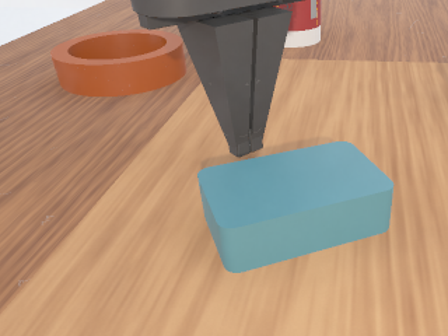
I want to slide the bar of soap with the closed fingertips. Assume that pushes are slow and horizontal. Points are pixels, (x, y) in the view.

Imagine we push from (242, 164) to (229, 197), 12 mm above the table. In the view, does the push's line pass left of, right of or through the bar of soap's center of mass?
Left of it

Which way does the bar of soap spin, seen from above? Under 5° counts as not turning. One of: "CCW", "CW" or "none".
CCW
